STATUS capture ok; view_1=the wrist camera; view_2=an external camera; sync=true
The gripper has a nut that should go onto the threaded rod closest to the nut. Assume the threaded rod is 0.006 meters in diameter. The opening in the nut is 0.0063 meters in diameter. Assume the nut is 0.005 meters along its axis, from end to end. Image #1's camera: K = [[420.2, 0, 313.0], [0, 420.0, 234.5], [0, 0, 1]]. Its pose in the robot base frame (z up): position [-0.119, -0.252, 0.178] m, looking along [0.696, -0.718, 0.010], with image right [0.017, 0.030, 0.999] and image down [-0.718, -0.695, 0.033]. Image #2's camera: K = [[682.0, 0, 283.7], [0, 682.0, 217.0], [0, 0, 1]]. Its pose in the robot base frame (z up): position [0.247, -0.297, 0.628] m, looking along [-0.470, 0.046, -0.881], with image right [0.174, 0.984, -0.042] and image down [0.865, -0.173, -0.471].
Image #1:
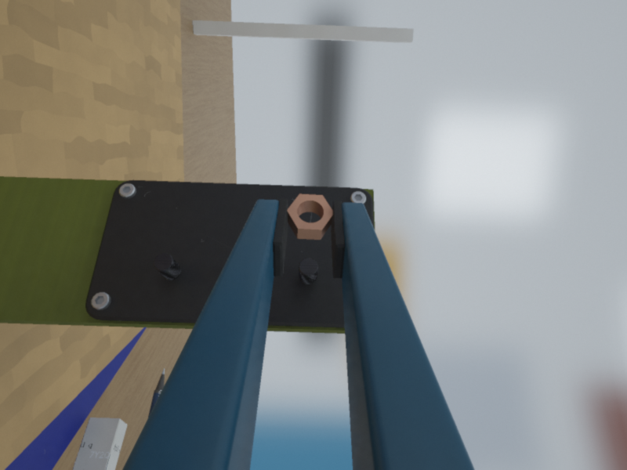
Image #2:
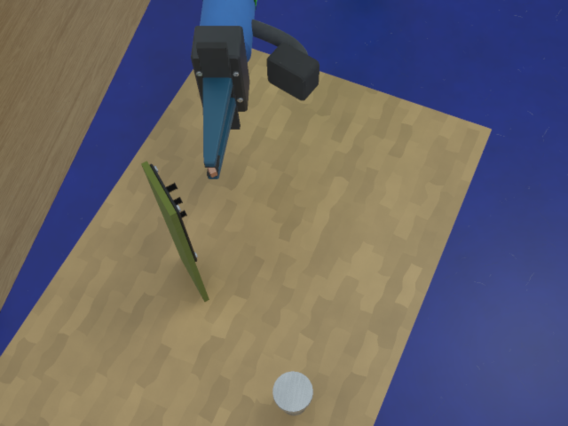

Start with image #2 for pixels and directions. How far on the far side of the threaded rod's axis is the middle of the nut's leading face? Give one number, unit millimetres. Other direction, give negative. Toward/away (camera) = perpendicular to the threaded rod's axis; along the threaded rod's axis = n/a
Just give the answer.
-0.5

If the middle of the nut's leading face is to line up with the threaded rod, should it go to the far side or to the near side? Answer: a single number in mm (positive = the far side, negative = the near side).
0.5

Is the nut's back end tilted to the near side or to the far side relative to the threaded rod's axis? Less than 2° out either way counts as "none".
Near side
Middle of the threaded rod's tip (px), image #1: (308, 266)
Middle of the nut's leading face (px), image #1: (309, 222)
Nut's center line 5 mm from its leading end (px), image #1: (310, 211)
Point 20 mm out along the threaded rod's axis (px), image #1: (309, 239)
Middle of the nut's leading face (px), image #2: (208, 171)
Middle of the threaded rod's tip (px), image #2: (176, 185)
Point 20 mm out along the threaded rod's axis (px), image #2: (199, 174)
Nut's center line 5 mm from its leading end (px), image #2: (214, 168)
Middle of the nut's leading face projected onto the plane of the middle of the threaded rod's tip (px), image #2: (176, 186)
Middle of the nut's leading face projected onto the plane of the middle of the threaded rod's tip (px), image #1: (308, 262)
